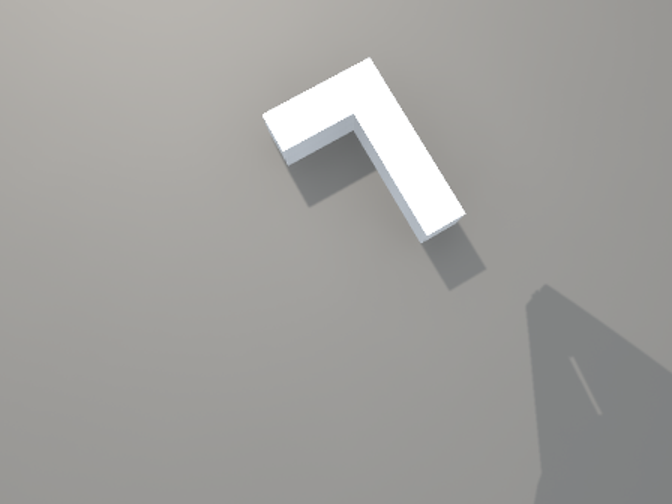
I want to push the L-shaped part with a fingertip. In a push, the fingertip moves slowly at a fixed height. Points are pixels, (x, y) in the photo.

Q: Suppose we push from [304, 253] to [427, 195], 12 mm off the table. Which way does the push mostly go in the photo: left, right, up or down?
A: right

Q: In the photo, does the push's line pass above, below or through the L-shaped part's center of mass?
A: Below it

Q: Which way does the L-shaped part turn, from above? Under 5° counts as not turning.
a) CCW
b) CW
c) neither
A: a
